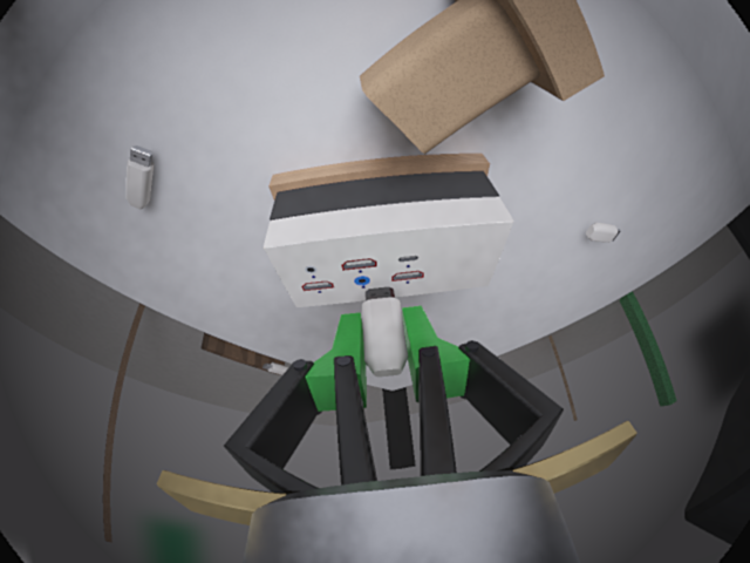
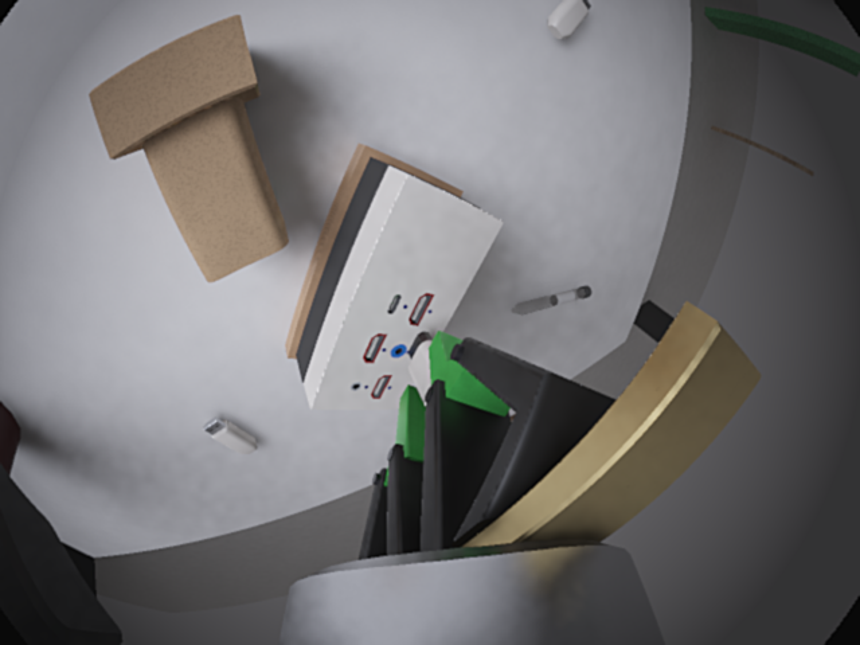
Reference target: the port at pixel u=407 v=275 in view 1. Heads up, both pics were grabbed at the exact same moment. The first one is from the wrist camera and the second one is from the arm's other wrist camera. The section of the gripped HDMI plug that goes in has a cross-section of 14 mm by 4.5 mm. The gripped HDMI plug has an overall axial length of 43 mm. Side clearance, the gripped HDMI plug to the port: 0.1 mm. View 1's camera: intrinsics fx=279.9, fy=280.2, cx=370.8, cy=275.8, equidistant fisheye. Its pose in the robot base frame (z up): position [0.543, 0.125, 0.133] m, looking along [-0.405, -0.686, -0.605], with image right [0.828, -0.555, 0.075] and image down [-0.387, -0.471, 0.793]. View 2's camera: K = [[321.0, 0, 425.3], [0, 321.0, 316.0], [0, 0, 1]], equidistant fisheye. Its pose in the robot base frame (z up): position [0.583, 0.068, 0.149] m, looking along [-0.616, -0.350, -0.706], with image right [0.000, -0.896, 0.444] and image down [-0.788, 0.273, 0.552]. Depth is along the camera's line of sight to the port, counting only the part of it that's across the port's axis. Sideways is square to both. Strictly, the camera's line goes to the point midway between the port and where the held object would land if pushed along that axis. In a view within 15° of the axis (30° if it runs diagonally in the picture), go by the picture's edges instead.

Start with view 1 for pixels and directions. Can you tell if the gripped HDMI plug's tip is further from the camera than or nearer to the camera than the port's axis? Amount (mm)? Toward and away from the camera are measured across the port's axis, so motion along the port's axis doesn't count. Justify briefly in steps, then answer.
View 1: tip at (379, 290), port at (407, 275)
View 2: tip at (416, 343), port at (420, 309)
Let g be the gap along the axis, d the offset away from view 1's camera, and s the offset to the right in view 1
s ≈ -14.7 mm
In view 1 it looks 4.3 mm out along the axis: 0.81 g + 0.59 d + 0.04 s = 4.3
In view 2 it looks -10.4 mm across the axis (right is positive): 0.58 d + 0.82 s = -10.4
Solving: g = 4.0 mm, d = 2.9 mm
Answer: Further, 2.9 mm
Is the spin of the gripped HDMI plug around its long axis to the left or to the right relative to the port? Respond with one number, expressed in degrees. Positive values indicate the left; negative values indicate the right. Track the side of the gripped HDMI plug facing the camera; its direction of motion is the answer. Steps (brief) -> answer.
Across its tip, its midline runs from (365, 291) to (393, 288)
Matched to the port, that would run from (365, 291) to (393, 288)
So it's rolled about 0°
Answer: 0
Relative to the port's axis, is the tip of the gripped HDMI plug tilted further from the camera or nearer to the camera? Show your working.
If it were straight, the gripped HDMI plug would be seen about 56° from end-on
It's seen about 49° from end-on
Its rear end leans 56 - 49 = 7° nearer to the camera, so its tip points further from the camera
Answer: Further
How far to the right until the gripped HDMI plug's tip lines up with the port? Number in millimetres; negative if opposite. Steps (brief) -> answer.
Tip at (379, 290), port at (407, 275)
Gap along the axis ≈ 4.0 mm
Pushed straight in, it lands at (378, 283)
Its miss has a component of 30.1 px to the left
Scale that way ≈ 2.05 px/mm
Offset = 30.1 / 2.05 = 14.7 mm
Answer: +14.7
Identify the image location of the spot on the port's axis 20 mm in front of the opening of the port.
(414, 311)
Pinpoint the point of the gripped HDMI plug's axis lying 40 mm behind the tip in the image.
(387, 365)
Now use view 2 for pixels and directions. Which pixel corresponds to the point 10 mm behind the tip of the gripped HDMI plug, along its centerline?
(424, 358)
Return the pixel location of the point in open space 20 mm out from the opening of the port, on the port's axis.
(443, 338)
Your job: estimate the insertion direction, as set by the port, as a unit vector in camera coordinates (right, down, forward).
[-0.44, -0.55, 0.71]
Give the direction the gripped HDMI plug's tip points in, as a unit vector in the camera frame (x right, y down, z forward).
[-0.35, -0.54, 0.77]
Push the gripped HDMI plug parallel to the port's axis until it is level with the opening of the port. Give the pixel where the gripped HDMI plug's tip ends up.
(412, 338)
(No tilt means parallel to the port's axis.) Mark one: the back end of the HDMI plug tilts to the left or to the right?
left
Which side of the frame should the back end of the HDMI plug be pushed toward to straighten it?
Right
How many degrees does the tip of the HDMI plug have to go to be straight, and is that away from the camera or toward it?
5°, toward the camera
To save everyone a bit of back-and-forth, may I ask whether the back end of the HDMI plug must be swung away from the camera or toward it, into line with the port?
Away
